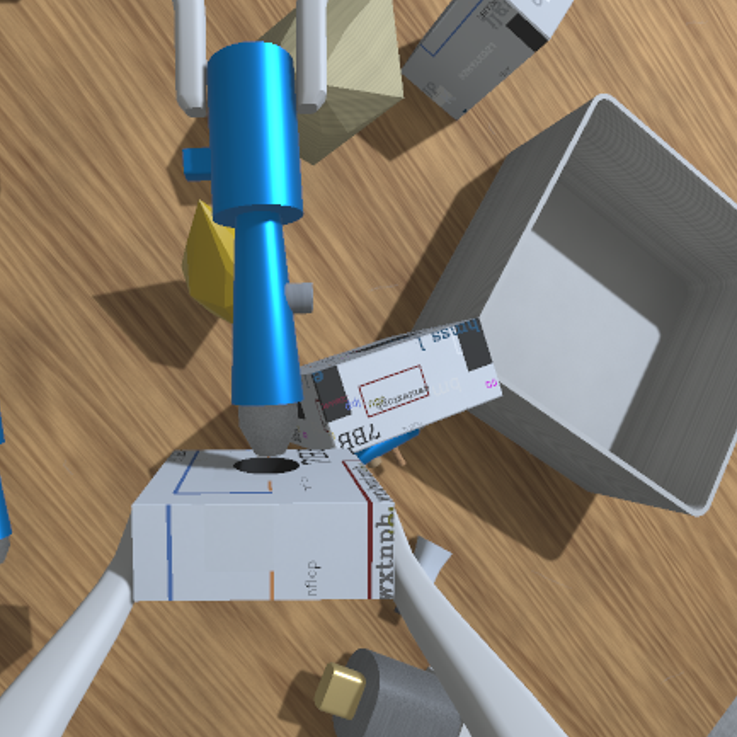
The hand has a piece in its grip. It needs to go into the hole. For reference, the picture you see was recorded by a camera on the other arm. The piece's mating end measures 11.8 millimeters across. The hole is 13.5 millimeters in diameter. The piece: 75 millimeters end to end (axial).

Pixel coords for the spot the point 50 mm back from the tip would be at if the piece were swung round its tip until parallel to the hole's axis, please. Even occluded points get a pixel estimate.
(267, 198)
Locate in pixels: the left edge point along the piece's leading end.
(255, 453)
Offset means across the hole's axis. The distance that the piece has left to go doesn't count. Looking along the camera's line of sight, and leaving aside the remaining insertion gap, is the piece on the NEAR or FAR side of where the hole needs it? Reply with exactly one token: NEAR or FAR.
NEAR
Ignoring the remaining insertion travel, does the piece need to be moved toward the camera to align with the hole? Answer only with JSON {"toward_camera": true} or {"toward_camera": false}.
{"toward_camera": false}
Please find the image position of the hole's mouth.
(266, 465)
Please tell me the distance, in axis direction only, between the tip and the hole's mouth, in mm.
3.6 mm
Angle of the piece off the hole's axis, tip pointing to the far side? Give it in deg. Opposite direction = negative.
-1.4
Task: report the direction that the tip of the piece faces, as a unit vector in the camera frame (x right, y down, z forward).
[0.05, 1.00, 0.04]
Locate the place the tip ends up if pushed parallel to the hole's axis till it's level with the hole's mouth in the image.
(270, 470)
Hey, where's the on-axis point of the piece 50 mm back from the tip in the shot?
(257, 200)
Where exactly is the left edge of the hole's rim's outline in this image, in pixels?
(234, 465)
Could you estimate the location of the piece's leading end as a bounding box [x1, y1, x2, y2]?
[255, 449, 285, 456]
